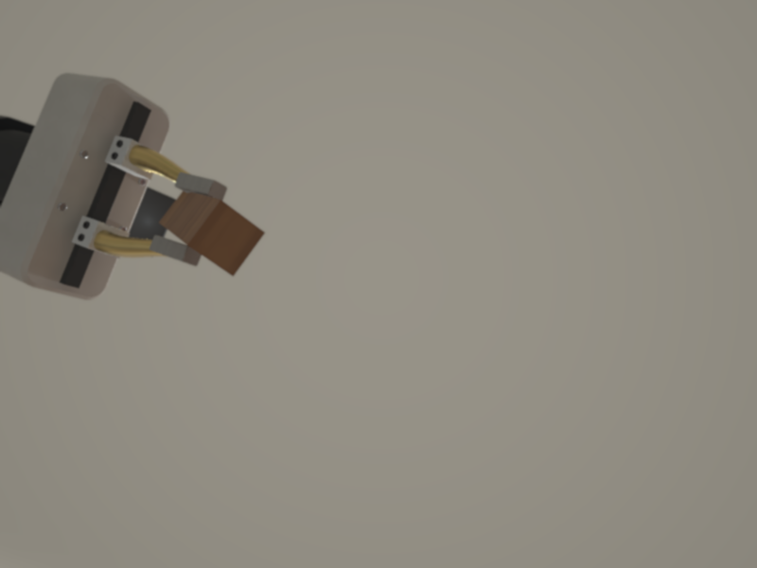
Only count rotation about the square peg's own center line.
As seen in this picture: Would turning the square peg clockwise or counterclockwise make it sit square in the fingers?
Counterclockwise

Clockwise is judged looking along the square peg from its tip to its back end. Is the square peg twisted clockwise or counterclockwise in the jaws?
Clockwise

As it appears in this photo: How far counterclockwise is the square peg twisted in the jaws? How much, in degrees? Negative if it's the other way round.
-14.1
